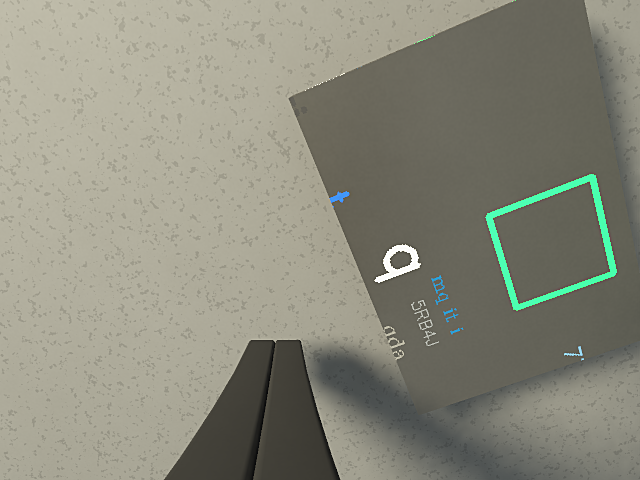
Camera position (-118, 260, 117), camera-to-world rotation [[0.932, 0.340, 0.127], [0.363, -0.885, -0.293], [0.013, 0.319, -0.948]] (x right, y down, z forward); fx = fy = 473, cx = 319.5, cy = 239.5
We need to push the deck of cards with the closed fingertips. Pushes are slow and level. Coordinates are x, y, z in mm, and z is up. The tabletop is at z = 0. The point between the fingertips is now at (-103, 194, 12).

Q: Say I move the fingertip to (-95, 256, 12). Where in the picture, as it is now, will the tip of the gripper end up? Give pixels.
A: (406, 142)

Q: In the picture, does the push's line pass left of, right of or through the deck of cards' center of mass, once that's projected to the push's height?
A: Left of it

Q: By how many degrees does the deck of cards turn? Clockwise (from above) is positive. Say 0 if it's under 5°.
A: 31

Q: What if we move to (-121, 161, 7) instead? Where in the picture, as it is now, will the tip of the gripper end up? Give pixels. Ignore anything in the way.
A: (178, 425)
